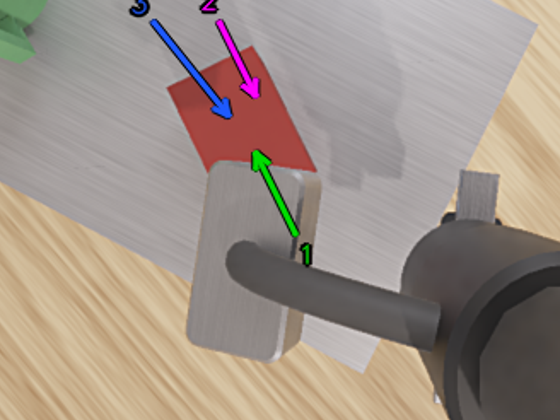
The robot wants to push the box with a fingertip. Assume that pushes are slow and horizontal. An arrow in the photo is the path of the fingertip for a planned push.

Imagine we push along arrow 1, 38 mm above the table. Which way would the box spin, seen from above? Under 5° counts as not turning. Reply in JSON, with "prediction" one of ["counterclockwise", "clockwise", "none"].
{"prediction": "none"}
